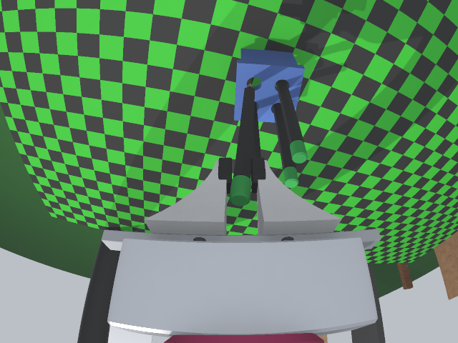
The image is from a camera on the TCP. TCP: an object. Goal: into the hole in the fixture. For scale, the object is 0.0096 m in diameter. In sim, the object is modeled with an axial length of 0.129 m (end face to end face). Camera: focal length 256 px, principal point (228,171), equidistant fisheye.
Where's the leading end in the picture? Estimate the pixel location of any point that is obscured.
(250,83)
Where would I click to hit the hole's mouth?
(254,83)
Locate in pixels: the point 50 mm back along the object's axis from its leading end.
(247,112)
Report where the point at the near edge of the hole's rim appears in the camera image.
(253,77)
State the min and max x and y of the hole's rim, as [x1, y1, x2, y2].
[246, 77, 261, 90]
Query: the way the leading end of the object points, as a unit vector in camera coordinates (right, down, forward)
[0.10, -0.68, 0.73]
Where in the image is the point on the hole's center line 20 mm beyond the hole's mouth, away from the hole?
(255,95)
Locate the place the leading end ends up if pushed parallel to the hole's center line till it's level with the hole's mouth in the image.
(250,83)
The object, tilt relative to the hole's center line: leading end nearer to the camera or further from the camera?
further
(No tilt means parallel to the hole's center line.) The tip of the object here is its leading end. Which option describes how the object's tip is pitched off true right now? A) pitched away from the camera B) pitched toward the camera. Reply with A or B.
A
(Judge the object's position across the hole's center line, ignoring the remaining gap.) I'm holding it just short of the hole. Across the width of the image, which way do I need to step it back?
To the right.
